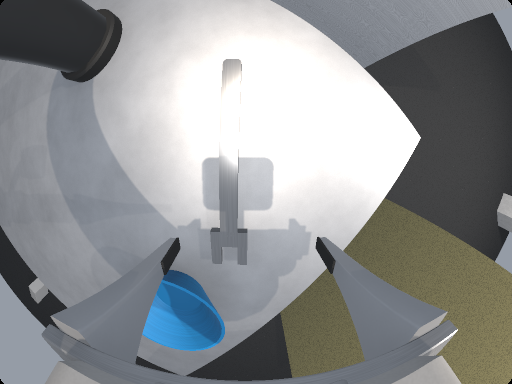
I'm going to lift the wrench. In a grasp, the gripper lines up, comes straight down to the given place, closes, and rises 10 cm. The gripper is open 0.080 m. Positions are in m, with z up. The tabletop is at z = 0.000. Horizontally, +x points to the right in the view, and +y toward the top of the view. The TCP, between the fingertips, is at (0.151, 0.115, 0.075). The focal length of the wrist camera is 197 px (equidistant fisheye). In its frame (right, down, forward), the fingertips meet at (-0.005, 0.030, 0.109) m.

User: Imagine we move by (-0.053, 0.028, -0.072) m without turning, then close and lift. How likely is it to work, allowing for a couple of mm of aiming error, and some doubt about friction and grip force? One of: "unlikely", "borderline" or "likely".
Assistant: unlikely

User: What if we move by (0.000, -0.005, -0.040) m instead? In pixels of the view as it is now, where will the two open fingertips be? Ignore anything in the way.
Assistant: (196, 222) and (299, 222)

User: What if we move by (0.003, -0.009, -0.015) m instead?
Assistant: (193, 244) and (311, 243)

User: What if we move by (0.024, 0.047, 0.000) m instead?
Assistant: (214, 160) and (361, 163)

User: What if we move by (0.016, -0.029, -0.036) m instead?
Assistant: (218, 252) and (316, 250)

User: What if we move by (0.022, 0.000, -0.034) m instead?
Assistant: (222, 221) and (328, 219)

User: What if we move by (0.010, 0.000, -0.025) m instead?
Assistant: (203, 225) and (317, 224)

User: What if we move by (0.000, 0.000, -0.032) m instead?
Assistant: (193, 221) and (302, 221)

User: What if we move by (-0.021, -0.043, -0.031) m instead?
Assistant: (176, 267) and (272, 270)
